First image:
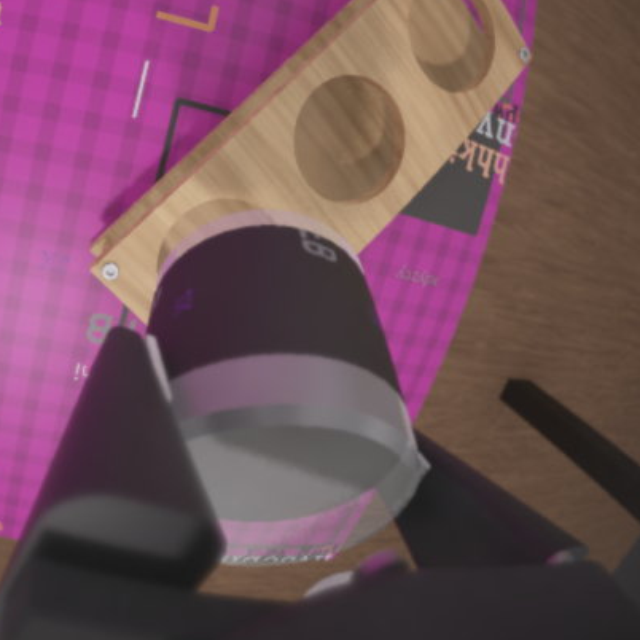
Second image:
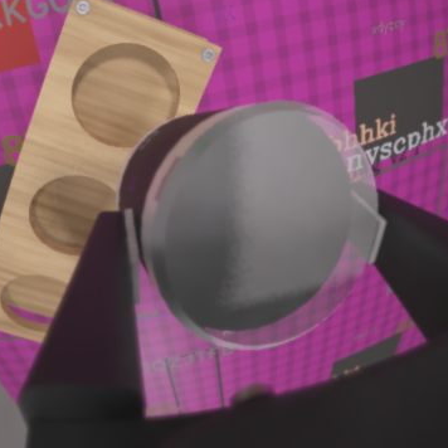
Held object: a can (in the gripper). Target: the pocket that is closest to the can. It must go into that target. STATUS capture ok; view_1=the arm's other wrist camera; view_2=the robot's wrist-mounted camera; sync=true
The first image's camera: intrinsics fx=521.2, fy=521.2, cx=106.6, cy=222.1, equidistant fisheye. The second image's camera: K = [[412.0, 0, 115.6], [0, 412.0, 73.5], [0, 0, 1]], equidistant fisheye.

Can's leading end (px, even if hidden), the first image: (260, 299)
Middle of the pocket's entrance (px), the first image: (223, 264)
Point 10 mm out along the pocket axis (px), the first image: (229, 272)
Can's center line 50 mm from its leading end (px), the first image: (267, 477)
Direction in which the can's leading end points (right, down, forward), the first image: [0.19, -0.50, 0.85]
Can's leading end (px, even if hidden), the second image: (195, 194)
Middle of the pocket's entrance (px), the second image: (125, 97)
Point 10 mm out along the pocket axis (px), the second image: (127, 103)
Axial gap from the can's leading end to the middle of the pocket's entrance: 77.7 mm
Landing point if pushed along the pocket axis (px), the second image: (161, 116)
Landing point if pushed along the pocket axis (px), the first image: (196, 223)
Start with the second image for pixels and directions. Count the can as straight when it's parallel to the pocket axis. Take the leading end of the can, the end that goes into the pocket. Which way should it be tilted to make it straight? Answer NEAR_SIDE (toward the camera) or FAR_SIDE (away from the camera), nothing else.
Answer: NEAR_SIDE
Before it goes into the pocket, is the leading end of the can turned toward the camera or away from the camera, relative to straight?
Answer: away
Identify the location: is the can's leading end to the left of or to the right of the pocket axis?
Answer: Right
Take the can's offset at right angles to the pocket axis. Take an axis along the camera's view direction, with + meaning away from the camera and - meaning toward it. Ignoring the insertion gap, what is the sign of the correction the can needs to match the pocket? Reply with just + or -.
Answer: -
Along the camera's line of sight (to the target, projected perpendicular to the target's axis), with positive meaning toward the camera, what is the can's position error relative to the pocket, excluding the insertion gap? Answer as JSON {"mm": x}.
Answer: {"mm": -15.2}
